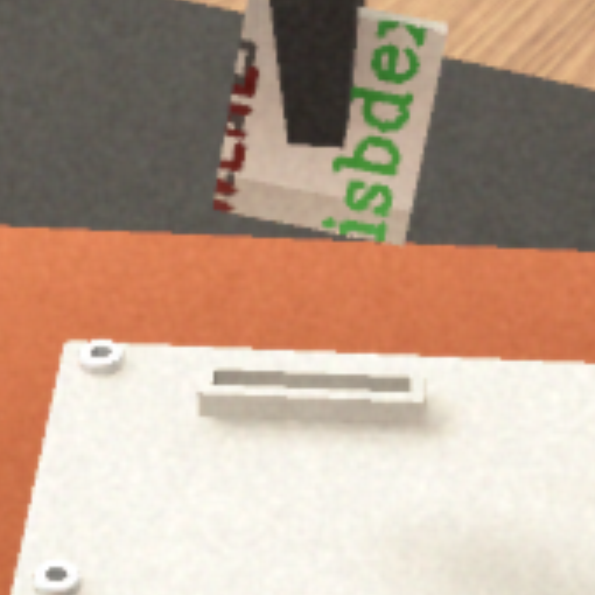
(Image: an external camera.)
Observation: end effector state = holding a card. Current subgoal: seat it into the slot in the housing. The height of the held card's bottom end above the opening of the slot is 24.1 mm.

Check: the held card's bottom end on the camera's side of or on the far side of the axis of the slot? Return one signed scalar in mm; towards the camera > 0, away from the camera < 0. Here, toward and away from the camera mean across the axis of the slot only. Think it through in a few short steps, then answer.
Lower end at (309, 224), slot at (312, 380)
Gap along the axis ≈ 24.1 mm
Pushed straight in, it lands at (311, 379)
Its miss has a component of 1.3 px away from the camera
Scale that way ≈ 4.69 px/mm
Offset = 1.3 / 4.69 = 0.3 mm
=> -0.3

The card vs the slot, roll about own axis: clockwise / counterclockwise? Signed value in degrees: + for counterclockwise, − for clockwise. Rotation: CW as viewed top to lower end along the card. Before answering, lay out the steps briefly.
Across its lower end, its midline runs from (213, 205) to (404, 242)
Matched to the slot, that would run from (213, 207) to (404, 241)
So it's rolled about 2° clockwise
=> -2

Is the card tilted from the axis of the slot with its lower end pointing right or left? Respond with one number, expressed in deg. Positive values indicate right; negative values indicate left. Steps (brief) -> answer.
Lower end at (309, 224)
10 mm back along its center line: (321, 158)
If it were straight, that would be at (308, 156)
The difference has a component of 13.1 px right
At about 8.19 px/mm, that's 13.1 / 8.19 = 1.6 mm
Its top leans asin(1.6 / 10) = 9° that way, so its lower end points left
=> -9
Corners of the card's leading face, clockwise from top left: (214, 200), (405, 238), (403, 247), (212, 210)
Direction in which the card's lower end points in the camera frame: [-0.21, 0.75, 0.62]
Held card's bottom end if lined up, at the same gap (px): (310, 225)
